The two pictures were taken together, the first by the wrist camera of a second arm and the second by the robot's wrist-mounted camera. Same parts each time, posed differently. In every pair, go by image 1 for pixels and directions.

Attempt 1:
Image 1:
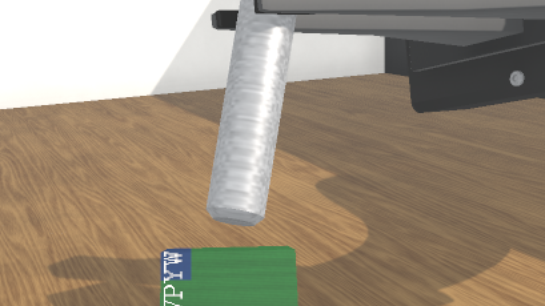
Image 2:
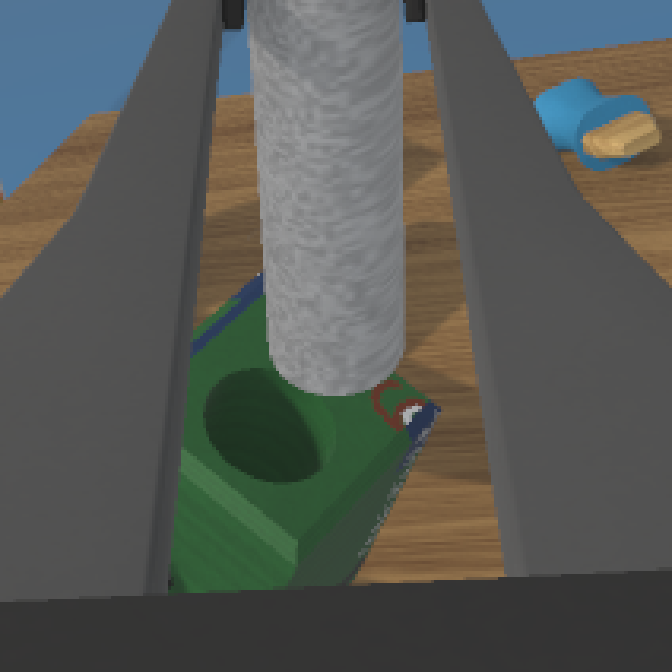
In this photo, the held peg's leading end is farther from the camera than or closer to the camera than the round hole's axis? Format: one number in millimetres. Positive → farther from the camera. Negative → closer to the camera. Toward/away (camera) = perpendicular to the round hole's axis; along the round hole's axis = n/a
2.9

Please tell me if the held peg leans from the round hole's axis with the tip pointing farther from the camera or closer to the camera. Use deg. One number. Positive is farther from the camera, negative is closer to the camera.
15.2

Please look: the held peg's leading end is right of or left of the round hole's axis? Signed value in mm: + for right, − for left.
-2.1

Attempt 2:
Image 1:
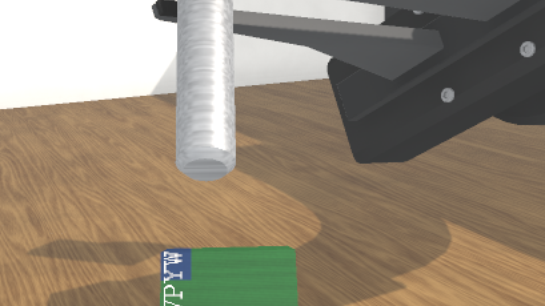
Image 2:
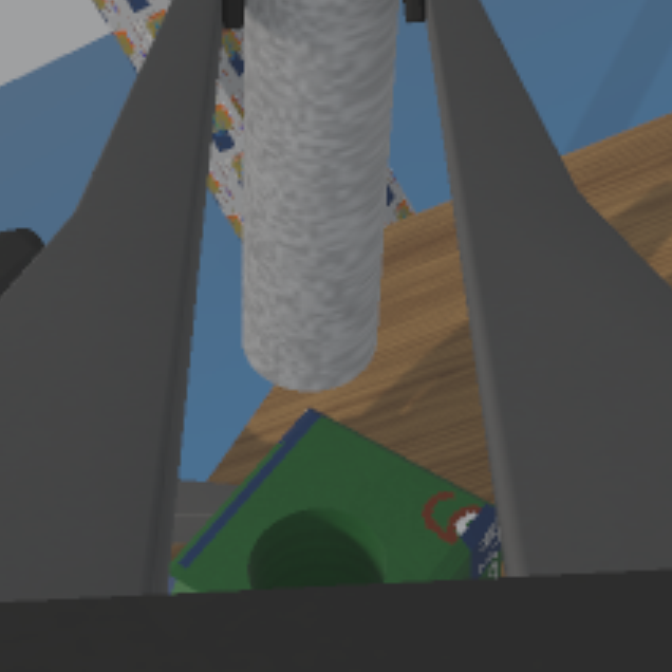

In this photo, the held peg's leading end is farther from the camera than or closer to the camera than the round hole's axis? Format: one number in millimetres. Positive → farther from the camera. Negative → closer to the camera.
-6.2

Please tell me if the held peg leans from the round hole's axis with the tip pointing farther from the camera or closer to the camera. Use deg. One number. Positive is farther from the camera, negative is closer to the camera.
-4.3

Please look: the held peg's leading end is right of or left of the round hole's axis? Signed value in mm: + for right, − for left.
-8.4

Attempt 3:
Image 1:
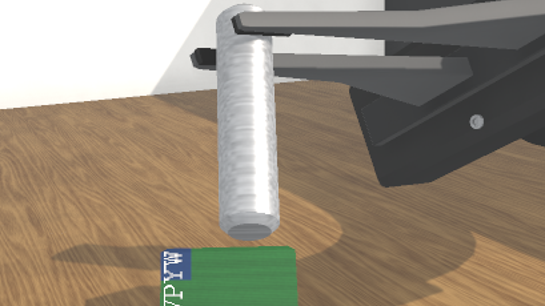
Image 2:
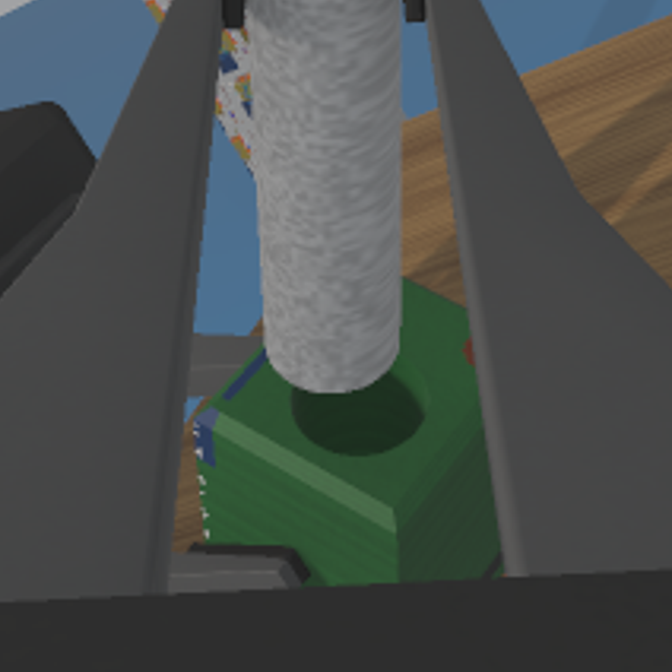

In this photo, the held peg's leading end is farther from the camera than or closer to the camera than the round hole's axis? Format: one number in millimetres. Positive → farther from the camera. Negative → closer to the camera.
-2.1

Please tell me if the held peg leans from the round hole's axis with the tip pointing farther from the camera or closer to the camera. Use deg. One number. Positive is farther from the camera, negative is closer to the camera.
-0.8

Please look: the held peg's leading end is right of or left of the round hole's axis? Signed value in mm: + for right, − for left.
1.6

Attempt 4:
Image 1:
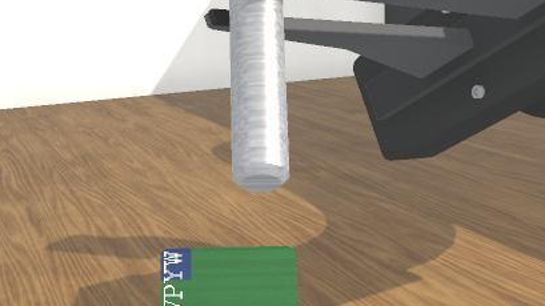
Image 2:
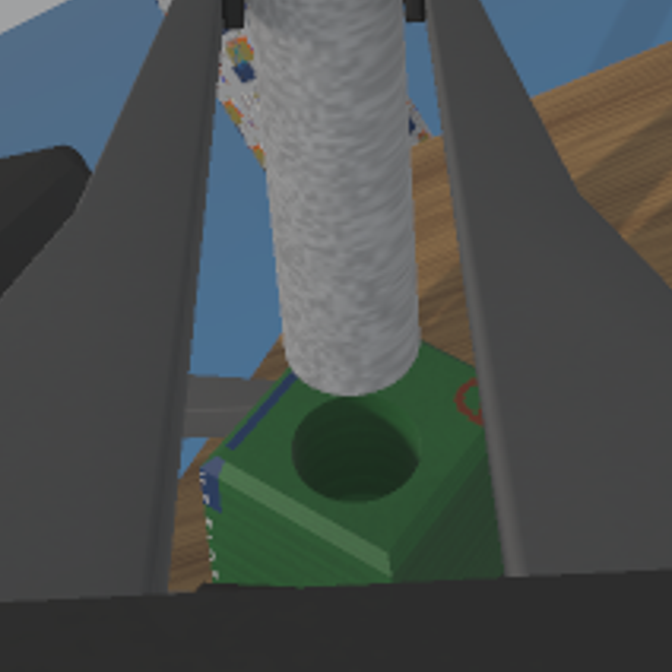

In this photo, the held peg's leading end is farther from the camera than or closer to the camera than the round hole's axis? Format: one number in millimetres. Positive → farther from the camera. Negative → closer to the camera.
4.0

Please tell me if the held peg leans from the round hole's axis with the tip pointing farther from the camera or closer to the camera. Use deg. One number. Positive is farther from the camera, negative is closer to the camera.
0.8

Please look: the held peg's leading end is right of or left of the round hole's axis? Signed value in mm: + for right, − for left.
4.8

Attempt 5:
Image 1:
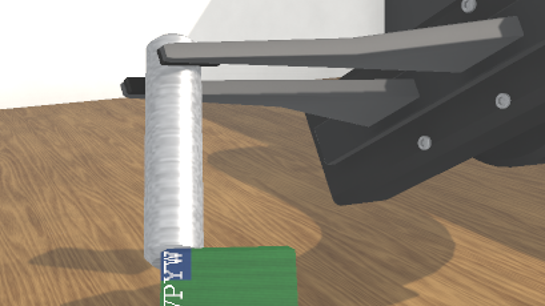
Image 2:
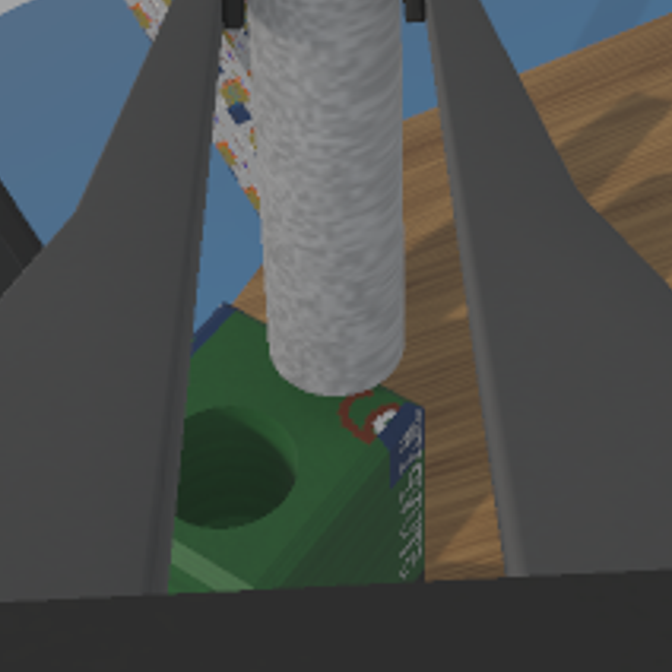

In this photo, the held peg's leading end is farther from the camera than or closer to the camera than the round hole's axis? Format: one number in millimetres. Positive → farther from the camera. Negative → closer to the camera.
2.8

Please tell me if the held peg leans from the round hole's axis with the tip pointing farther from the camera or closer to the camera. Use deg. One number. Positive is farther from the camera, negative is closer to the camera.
0.0

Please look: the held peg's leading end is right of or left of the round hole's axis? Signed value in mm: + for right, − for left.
-16.4

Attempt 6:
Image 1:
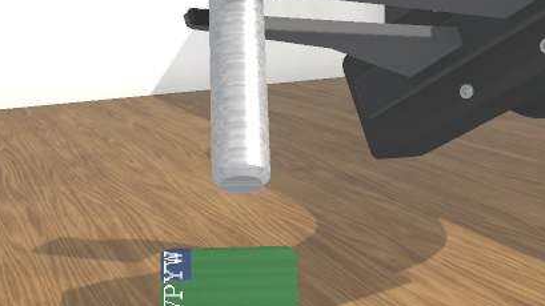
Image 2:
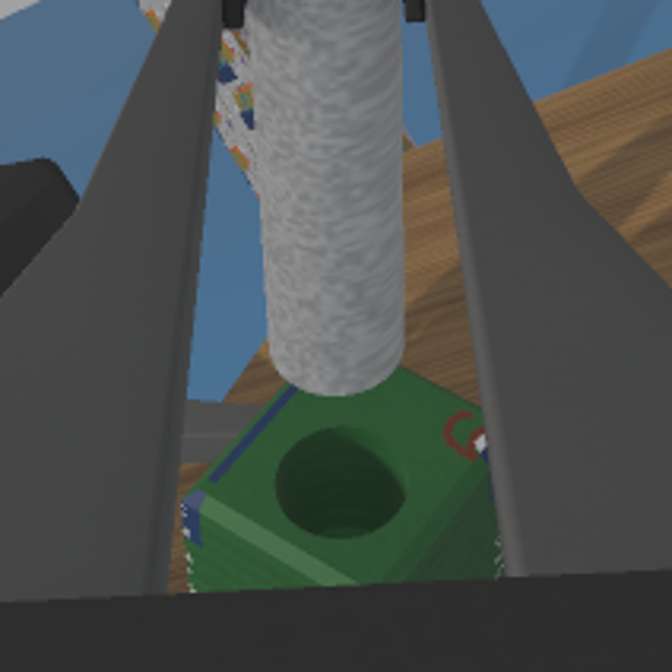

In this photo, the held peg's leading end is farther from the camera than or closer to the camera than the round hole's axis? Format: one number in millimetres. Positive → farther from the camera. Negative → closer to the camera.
0.0

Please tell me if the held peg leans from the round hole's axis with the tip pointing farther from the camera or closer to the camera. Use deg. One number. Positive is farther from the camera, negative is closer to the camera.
0.0

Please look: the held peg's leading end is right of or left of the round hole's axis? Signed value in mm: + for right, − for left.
0.0
